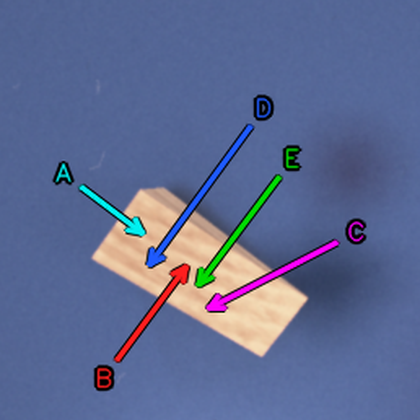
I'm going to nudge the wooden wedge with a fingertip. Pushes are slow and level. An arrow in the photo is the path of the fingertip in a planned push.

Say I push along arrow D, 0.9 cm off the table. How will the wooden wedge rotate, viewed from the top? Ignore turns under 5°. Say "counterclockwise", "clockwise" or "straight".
counterclockwise

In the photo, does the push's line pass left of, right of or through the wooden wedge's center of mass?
Left of it

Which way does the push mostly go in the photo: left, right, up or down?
down
